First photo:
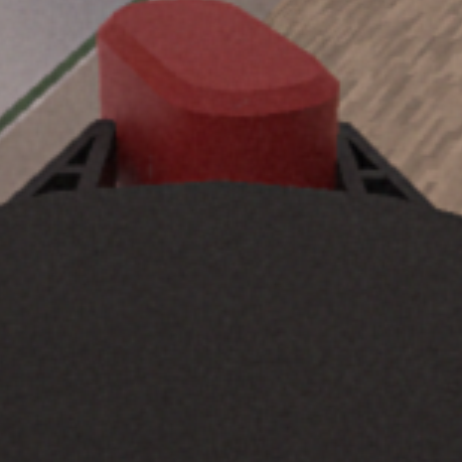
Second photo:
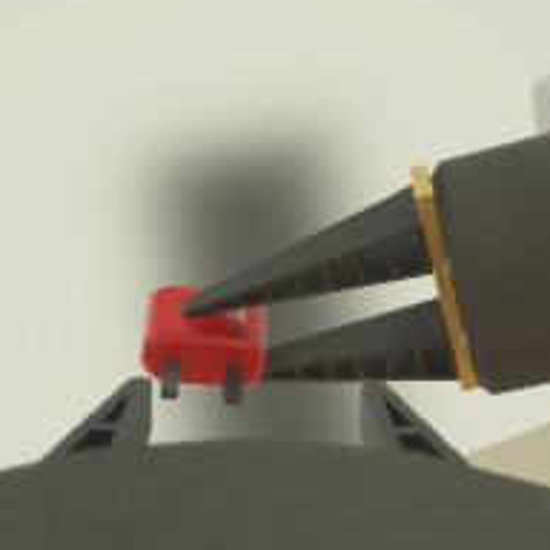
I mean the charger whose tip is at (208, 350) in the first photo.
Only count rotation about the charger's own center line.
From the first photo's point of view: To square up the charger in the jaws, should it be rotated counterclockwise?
no
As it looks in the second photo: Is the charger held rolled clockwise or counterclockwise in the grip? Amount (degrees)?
clockwise, 23.5 degrees
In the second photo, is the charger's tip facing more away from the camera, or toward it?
toward
